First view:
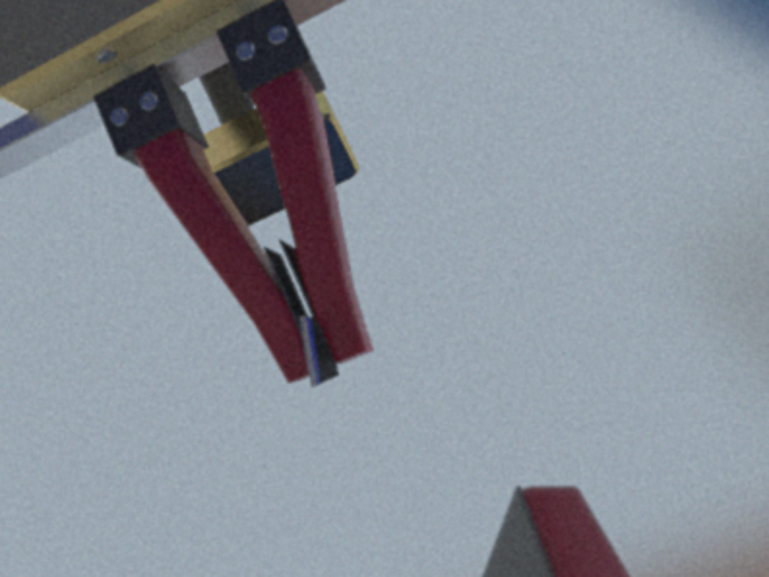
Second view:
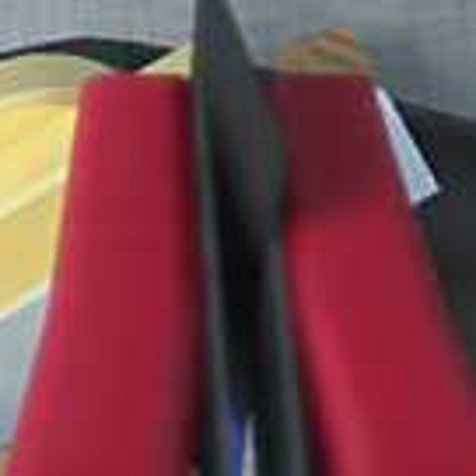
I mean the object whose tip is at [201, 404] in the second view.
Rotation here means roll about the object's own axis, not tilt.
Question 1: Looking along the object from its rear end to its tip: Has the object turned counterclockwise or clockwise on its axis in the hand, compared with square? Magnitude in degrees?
counterclockwise, 14.7°
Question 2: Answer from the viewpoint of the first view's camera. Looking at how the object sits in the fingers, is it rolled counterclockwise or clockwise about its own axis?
clockwise
